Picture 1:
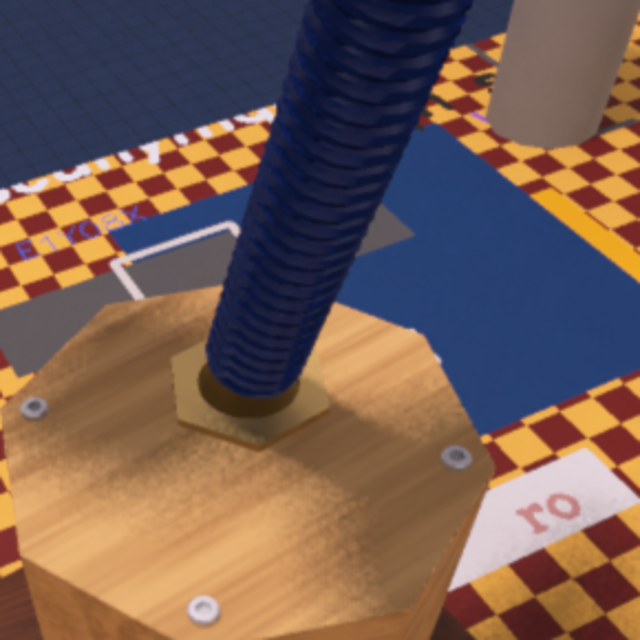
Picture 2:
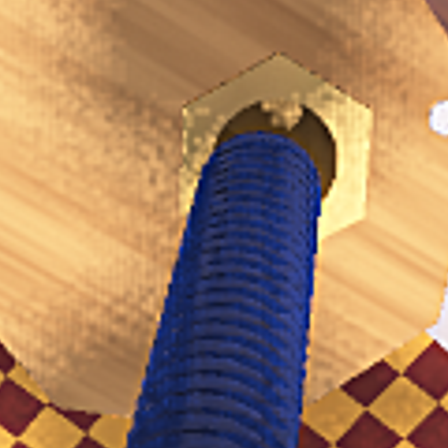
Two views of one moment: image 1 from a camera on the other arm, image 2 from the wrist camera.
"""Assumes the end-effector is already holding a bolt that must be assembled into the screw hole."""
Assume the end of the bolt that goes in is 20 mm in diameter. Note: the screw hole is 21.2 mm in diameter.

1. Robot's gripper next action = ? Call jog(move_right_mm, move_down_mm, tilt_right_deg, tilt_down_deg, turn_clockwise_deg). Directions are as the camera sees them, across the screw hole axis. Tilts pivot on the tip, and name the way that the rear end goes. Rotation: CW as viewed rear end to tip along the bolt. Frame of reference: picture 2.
jog(2.6, -1.7, 6, -14, 0)
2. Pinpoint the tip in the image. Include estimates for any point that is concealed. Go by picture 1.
(253, 359)
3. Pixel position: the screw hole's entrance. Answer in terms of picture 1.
(248, 381)
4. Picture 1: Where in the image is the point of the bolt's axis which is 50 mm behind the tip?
(327, 161)
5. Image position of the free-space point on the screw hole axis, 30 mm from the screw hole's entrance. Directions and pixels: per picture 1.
(254, 261)
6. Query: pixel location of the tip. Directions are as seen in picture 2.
(260, 185)
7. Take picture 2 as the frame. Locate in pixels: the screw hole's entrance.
(274, 163)
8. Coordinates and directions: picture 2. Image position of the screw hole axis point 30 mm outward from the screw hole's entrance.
(283, 208)
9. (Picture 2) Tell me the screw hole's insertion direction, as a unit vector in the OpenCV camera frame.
[0.05, -0.38, 0.92]
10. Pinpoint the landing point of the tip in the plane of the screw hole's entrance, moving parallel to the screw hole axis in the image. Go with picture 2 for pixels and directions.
(258, 173)
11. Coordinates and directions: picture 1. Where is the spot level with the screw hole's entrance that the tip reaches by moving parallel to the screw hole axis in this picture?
(251, 392)
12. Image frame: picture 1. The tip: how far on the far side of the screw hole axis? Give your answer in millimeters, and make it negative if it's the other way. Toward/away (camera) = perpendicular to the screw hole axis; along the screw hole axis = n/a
-3.1
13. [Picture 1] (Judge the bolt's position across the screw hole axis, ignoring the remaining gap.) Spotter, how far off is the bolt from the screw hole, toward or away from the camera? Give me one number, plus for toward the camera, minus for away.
+3.1 mm
